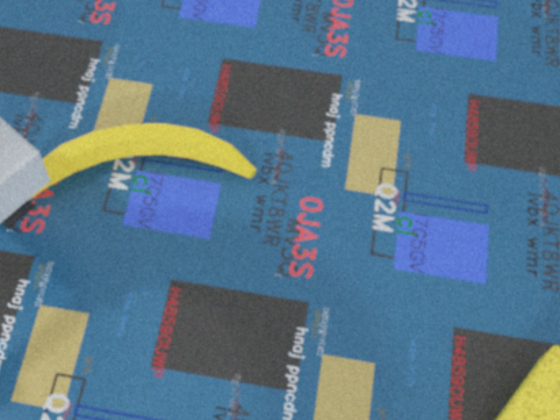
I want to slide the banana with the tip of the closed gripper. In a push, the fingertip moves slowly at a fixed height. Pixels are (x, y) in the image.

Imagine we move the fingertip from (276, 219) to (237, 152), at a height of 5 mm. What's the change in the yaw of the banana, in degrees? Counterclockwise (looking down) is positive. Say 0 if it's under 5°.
11
